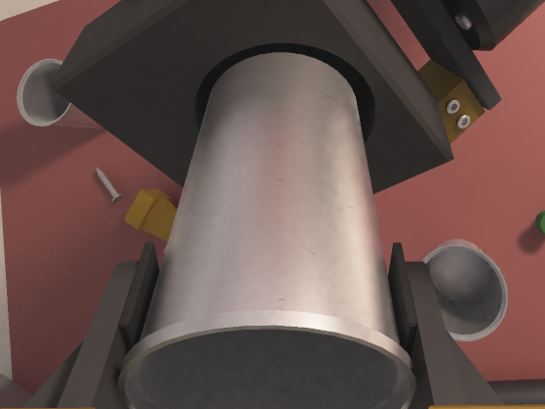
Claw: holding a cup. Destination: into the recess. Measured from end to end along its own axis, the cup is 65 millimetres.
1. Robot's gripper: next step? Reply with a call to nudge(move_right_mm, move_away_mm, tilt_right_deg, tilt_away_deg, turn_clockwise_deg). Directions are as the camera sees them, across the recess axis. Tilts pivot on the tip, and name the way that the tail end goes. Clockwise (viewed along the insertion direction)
nudge(0.7, 1.7, 0, 0, 0)
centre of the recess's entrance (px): (285, 117)
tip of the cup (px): (283, 112)
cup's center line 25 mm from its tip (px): (279, 191)
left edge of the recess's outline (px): (194, 113)
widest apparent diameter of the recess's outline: 181 px
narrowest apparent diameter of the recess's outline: 133 px
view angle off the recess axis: 43.0 deg
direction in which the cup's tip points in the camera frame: [-0.02, -0.62, 0.78]
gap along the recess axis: 0.2 mm
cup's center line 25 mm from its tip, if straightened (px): (279, 191)
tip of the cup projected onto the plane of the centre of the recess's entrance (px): (283, 112)
